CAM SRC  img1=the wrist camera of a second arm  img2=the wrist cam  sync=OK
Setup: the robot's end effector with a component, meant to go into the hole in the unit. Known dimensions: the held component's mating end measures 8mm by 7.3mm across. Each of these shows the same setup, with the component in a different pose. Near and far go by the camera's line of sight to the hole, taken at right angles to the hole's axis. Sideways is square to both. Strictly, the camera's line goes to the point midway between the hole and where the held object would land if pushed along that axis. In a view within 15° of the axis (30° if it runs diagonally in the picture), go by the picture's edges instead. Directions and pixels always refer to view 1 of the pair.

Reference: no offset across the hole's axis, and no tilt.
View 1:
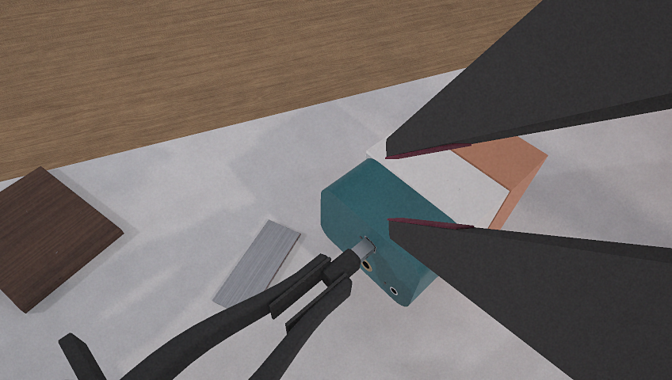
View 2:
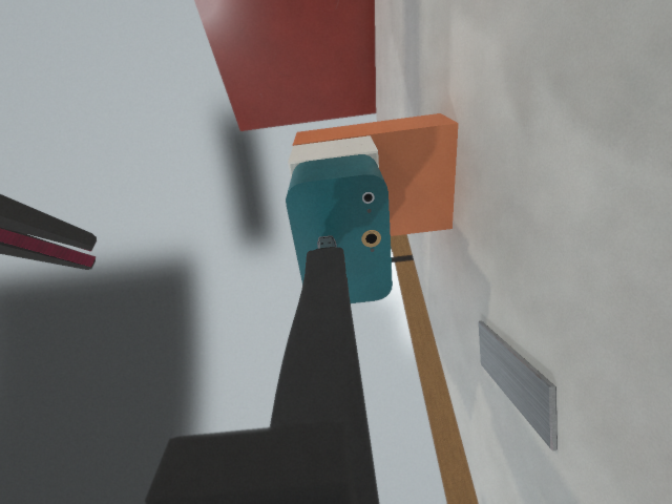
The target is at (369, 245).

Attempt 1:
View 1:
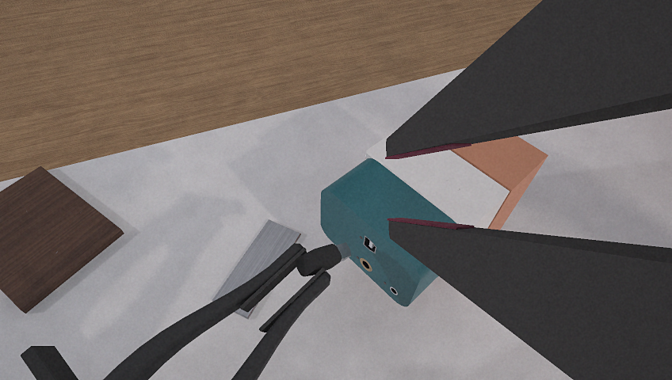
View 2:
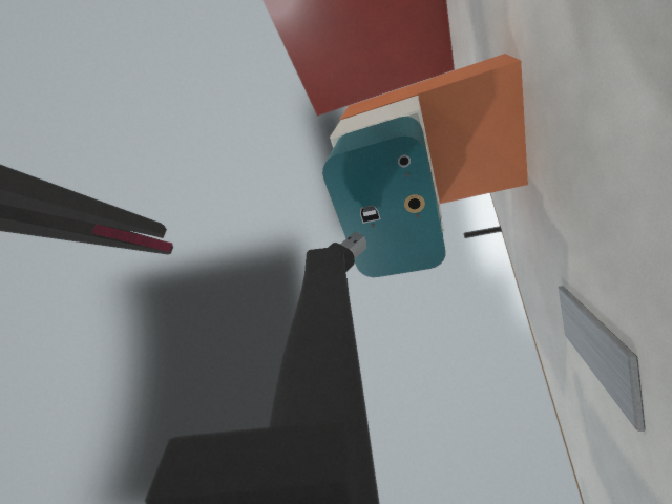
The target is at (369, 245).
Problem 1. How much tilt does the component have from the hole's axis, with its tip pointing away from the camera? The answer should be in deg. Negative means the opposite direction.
+32.5
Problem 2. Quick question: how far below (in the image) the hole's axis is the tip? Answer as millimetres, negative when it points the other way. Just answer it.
-6
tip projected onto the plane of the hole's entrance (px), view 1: (364, 235)
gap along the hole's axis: 15 mm

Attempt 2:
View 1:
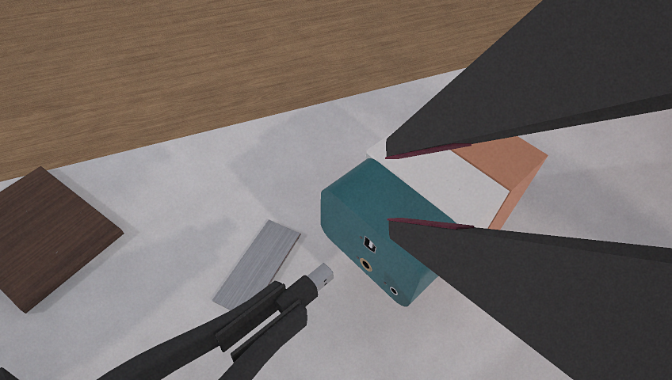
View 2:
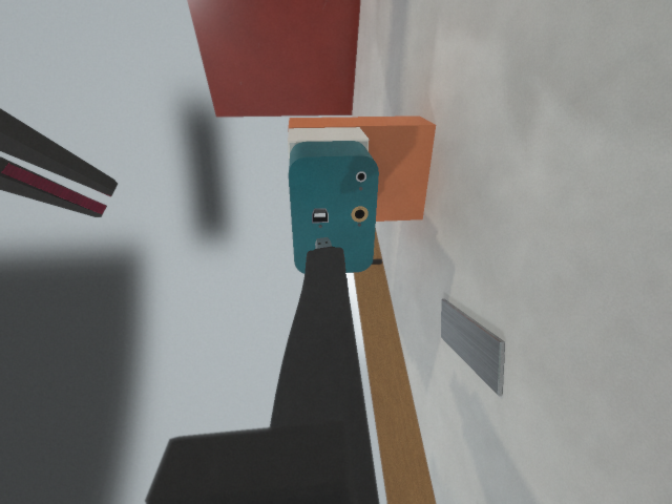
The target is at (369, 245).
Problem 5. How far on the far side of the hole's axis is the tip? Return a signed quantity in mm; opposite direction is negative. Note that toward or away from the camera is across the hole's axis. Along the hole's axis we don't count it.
+1
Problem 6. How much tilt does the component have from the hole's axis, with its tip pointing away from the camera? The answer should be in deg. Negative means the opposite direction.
-0.6
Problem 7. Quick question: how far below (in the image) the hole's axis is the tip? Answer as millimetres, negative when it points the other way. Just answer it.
-3
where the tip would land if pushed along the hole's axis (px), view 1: (365, 240)
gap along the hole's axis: 27 mm

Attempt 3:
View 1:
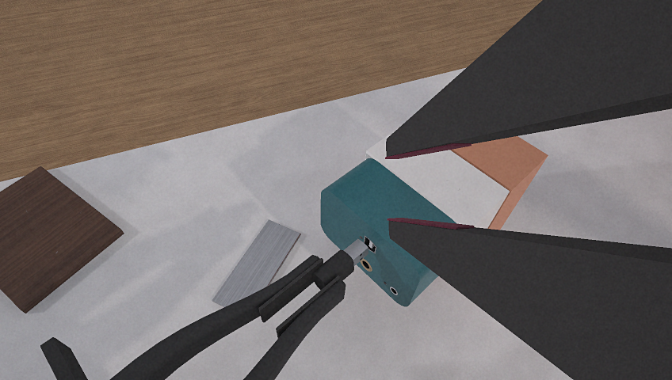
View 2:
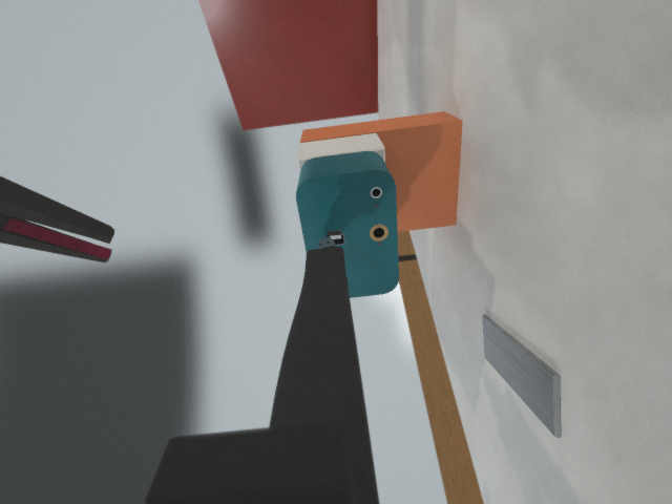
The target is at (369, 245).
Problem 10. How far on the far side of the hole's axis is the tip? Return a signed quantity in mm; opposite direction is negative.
-4
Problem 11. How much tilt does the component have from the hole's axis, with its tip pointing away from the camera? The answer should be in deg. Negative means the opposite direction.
0.0
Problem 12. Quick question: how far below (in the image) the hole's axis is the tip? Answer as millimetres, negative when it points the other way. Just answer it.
-1
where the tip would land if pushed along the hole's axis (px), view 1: (370, 240)
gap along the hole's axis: 5 mm

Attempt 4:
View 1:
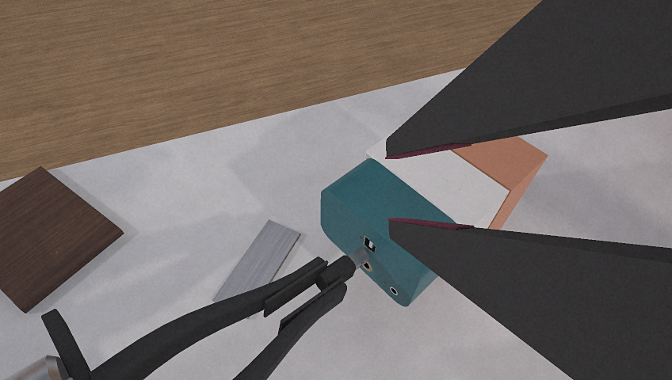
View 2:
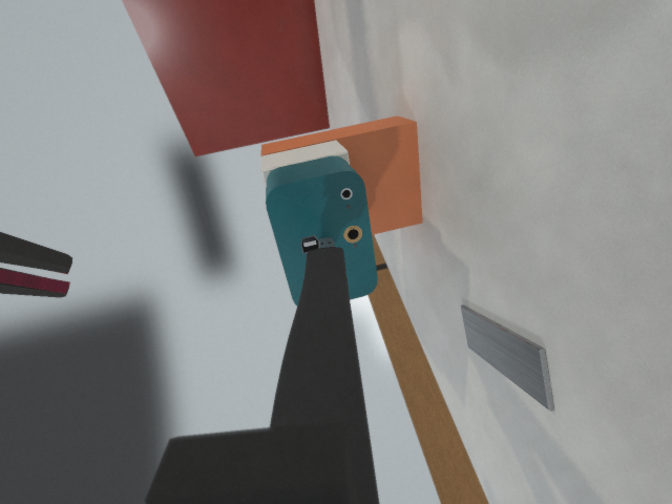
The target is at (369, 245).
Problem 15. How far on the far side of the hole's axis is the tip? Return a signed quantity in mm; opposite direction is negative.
+8
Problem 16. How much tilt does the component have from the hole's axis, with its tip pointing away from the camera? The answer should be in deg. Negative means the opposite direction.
+7.8
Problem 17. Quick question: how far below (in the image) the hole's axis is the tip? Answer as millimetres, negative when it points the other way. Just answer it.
+2
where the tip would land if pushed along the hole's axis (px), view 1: (367, 251)
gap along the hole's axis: 3 mm

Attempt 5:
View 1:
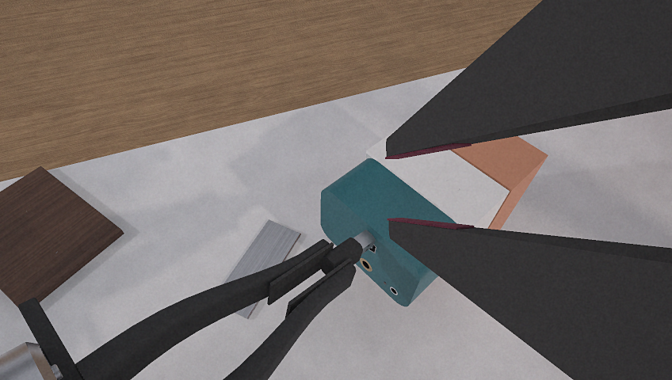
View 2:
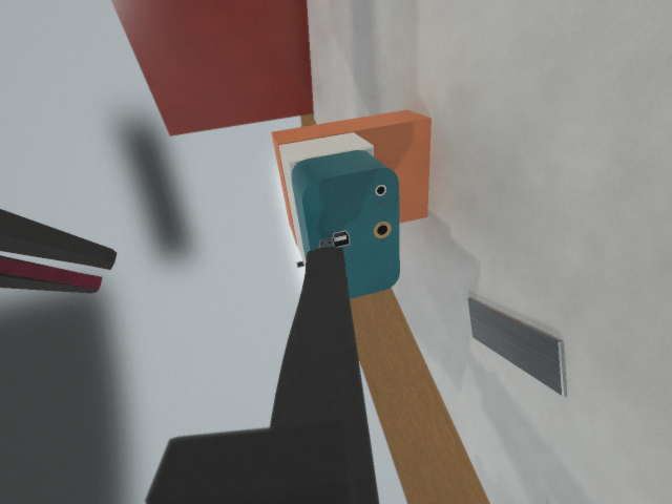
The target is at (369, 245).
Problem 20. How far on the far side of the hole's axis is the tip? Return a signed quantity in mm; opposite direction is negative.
-7
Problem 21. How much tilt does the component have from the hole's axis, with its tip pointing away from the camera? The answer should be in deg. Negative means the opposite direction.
+12.9
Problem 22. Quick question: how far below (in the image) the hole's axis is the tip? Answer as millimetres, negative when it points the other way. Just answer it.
-3
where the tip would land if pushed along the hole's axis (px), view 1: (370, 237)
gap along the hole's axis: 1 mm
